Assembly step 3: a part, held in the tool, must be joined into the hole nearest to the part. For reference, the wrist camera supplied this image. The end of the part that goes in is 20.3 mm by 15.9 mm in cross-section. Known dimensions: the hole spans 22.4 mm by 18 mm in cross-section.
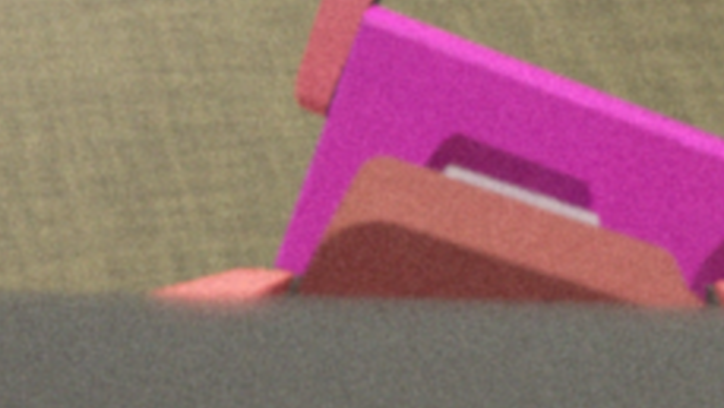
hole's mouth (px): (503, 207)
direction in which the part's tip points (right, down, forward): [-0.03, -0.22, 0.98]
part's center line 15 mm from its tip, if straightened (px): (506, 268)
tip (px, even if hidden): (506, 239)

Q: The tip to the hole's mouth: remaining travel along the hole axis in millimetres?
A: Hard to tell from nearly end-on: probably 22 to 45 mm. A side view would help.
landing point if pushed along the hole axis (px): (508, 192)
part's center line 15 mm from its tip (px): (506, 268)
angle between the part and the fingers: 0°

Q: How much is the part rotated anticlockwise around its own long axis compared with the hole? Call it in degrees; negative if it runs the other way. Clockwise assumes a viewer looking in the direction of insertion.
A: 2

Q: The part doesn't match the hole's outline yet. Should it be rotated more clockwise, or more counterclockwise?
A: It should be rotated more clockwise.
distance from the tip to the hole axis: 2.0 mm
